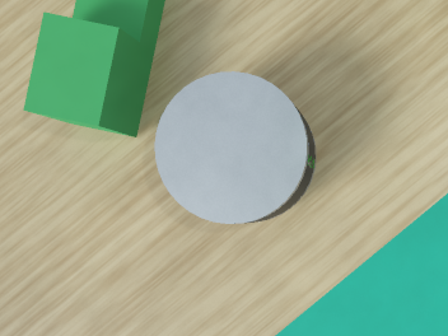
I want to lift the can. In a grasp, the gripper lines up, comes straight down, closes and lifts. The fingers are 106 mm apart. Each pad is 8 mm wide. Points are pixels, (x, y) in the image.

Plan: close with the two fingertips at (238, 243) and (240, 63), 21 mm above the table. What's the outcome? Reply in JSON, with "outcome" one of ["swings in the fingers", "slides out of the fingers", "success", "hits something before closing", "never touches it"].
{"outcome": "success"}
